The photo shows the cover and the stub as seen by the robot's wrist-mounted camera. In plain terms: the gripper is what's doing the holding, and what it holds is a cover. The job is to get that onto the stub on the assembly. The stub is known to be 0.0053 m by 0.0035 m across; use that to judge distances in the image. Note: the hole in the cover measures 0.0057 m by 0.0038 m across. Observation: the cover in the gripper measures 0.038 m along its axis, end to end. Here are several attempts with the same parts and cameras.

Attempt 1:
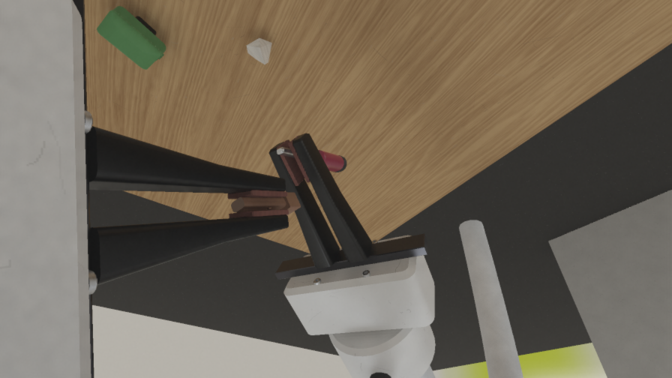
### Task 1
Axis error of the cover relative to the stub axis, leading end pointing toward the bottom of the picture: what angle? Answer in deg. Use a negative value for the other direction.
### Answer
0.2
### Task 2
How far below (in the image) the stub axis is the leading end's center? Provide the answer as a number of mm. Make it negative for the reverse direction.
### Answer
28
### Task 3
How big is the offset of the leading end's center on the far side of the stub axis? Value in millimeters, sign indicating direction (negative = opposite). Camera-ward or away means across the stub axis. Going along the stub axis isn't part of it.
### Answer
-11
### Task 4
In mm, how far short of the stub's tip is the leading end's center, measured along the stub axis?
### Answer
0 mm

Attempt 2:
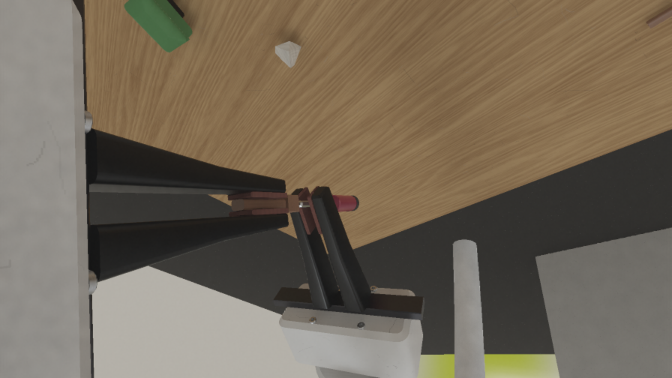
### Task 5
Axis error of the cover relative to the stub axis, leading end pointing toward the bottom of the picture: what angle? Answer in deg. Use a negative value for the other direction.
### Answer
0.0
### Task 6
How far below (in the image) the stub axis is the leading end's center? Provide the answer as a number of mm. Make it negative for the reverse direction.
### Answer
0
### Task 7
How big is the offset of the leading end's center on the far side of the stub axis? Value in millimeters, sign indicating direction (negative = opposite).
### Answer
0
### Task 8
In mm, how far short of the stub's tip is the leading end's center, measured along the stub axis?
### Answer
7 mm

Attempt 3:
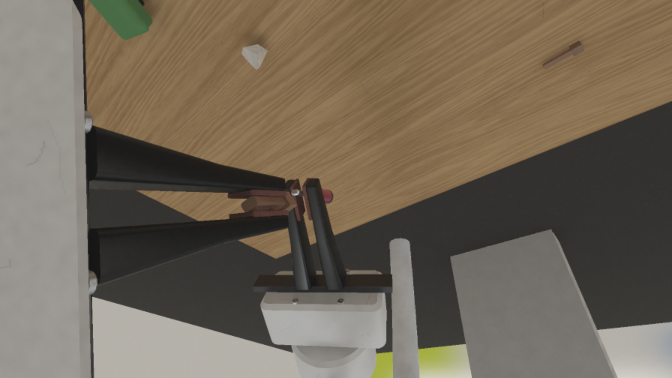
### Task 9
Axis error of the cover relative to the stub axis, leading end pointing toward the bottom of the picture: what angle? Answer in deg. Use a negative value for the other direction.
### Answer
-0.8
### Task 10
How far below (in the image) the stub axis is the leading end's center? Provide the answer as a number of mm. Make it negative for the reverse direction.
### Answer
7
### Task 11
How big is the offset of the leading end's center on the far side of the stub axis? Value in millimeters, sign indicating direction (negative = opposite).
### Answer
-6
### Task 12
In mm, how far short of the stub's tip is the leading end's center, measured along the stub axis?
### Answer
26 mm

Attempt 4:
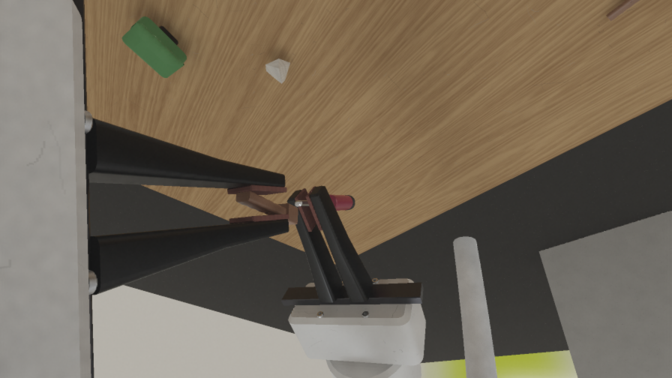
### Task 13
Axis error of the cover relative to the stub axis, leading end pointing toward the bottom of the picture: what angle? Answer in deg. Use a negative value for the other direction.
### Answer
15.2
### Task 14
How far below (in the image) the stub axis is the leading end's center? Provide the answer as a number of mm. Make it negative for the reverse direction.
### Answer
7
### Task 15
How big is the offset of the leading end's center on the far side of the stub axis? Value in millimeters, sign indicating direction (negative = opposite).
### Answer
-8
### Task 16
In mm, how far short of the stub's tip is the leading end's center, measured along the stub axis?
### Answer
20 mm

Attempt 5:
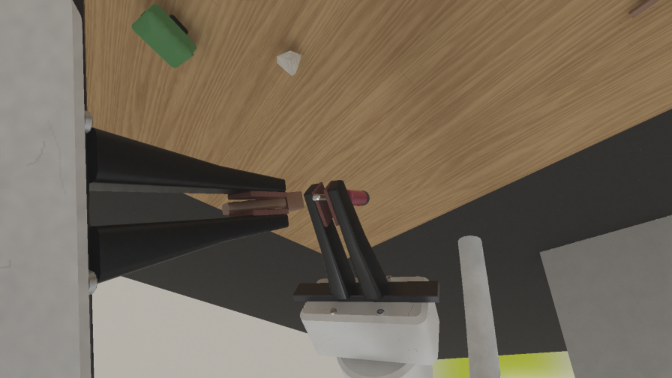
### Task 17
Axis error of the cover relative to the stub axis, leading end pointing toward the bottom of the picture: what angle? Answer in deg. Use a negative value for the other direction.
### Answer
-5.0
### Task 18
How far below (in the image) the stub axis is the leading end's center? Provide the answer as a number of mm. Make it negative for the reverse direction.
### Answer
2
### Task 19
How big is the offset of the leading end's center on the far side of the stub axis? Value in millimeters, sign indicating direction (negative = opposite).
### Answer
-1
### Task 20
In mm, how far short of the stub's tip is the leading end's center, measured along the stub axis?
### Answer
20 mm
